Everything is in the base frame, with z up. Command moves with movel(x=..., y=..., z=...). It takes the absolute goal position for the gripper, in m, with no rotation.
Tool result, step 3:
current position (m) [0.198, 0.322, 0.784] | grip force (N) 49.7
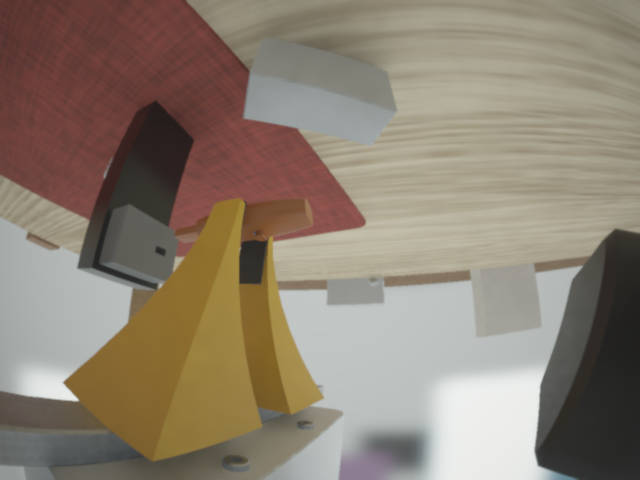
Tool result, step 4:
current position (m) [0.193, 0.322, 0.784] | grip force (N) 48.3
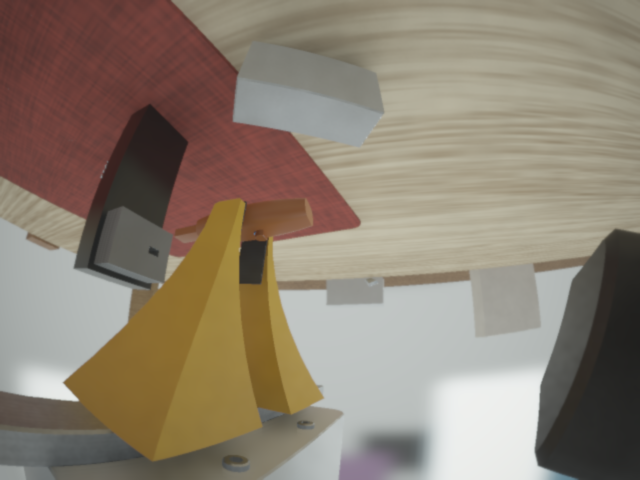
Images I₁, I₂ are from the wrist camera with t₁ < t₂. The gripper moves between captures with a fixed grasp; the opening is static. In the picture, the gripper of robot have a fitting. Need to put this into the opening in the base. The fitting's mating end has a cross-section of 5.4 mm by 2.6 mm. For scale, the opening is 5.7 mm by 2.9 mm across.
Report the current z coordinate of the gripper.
0.784 m
